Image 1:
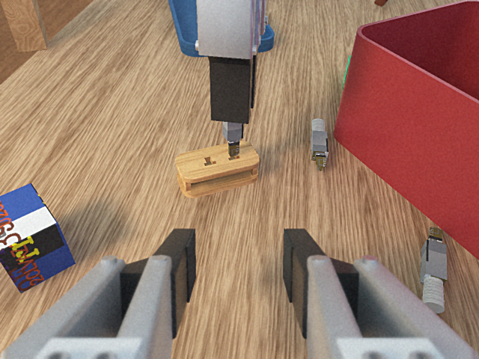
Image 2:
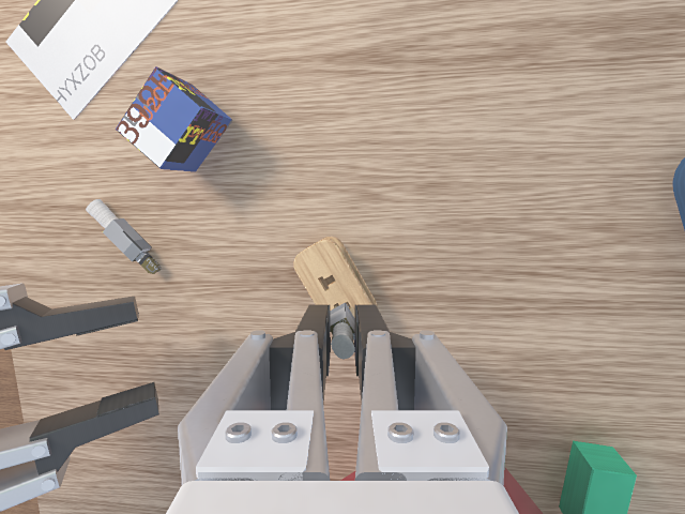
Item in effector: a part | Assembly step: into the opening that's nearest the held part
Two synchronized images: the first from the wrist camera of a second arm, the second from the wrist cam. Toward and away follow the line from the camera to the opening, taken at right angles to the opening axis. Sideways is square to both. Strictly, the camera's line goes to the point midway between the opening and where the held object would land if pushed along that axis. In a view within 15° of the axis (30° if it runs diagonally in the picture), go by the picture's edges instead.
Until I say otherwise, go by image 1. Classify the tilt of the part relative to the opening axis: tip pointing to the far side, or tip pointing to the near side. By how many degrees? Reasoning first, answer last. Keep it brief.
Tip at x=232, y=154
20 mm back along its center line: x=233, y=125
If it were straight, that would be at x=232, y=127
The difference has a component of 2.8 px to the far side
At about 1.02 px/mm, that's 2.8 / 1.02 = 2.7 mm
Its back end leans asin(2.7 / 20) = 8° that way, so its tip points to the near side
Answer: 8° to the near side
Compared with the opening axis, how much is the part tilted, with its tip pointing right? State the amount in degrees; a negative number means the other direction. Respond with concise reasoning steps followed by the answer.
Tip at x=232, y=154
20 mm back along its center line: x=233, y=125
If it were straight, that would be at x=232, y=127
The difference has a component of 0.0 px right
At about 1.71 px/mm, that's 0.0 / 1.71 = 0.0 mm
Its back end leans asin(0.0 / 20) = 0° that way
Answer: 0
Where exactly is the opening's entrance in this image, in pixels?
x=233, y=155
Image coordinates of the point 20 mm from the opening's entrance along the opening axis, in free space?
x=233, y=129
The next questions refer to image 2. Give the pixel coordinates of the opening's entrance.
x=343, y=308
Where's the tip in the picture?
x=342, y=308
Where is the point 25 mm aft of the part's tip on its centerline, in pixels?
x=342, y=324
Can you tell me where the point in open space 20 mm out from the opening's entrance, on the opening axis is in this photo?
x=337, y=321
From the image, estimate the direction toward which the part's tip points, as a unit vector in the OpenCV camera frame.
[0.00, -0.15, 0.99]
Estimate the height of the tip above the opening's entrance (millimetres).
1.1
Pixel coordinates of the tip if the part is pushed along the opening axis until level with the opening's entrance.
x=343, y=307
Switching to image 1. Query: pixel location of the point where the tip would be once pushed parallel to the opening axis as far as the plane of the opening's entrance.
x=232, y=155
